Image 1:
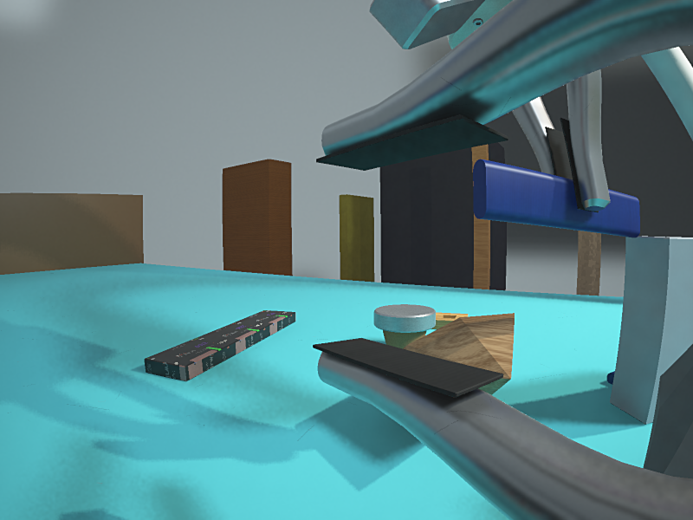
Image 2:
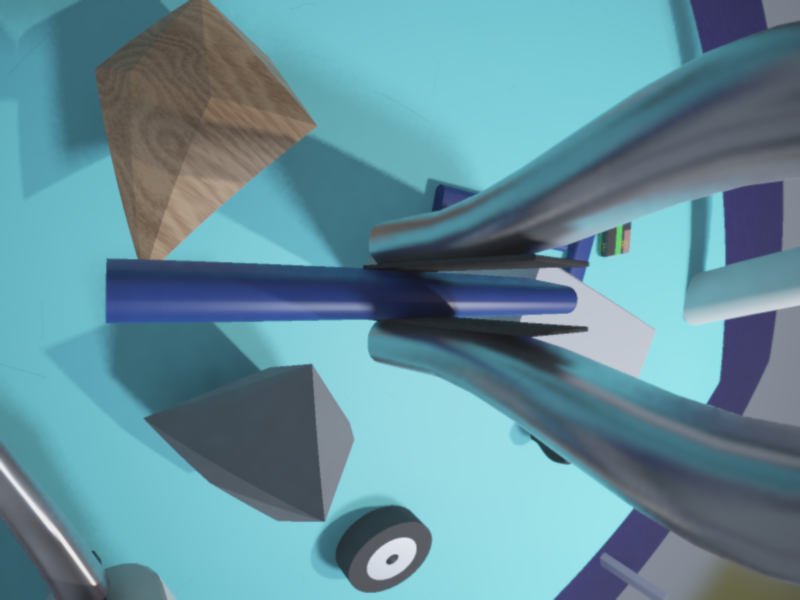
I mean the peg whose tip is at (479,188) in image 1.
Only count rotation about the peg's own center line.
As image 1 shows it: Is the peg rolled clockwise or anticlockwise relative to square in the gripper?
clockwise
